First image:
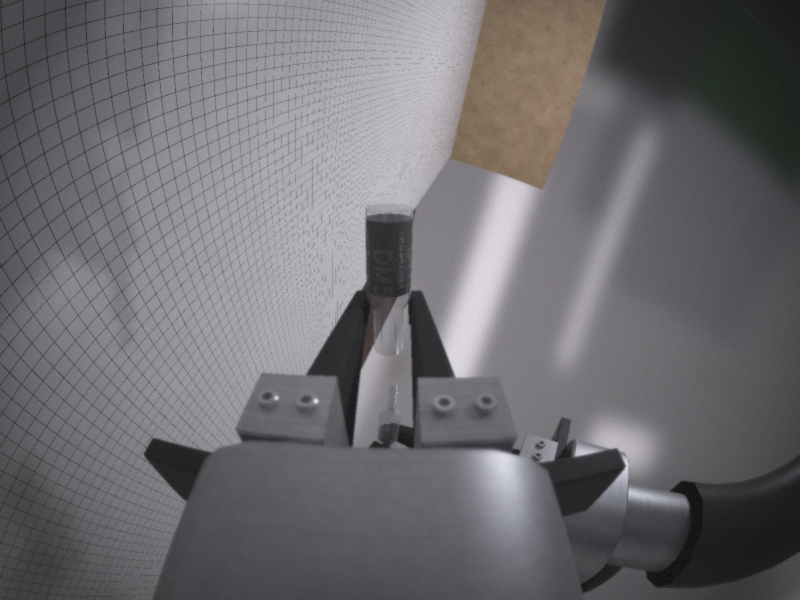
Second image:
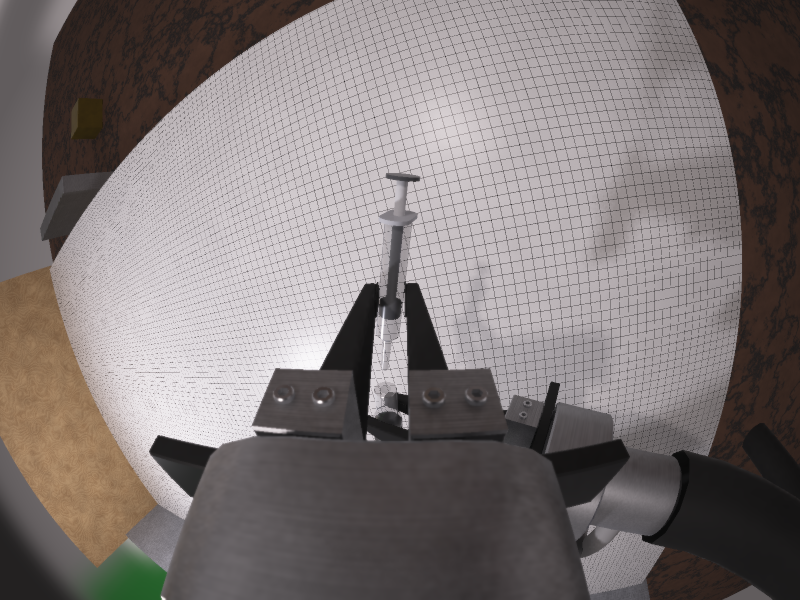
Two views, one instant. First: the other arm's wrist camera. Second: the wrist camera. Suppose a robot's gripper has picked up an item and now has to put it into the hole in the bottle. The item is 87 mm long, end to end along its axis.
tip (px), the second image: (384, 368)
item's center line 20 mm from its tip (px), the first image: (390, 415)

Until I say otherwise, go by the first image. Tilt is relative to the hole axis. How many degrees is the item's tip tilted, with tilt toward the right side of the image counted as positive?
5.3°

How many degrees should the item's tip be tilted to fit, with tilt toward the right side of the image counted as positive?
-5.3°
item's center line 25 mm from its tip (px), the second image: (388, 324)
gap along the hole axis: 17.9 mm

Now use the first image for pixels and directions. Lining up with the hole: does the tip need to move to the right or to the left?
left

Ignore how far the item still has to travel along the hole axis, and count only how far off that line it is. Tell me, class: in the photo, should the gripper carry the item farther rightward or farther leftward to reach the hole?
It should carry it farther leftward.

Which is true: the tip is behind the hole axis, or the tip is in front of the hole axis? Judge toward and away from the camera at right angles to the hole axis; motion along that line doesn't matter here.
in front

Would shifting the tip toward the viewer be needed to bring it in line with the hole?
no
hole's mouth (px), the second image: (385, 389)
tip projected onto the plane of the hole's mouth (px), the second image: (386, 394)

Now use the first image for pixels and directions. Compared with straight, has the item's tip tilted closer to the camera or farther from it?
Farther from the camera.

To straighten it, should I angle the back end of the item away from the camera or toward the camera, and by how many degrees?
Away from the camera, 4.1 degrees
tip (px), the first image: (394, 383)
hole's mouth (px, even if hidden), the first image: (388, 348)
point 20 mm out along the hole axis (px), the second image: (383, 360)
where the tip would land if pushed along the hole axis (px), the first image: (394, 351)
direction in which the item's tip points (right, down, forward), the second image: [-0.10, 0.88, 0.47]
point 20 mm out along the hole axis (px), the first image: (388, 384)
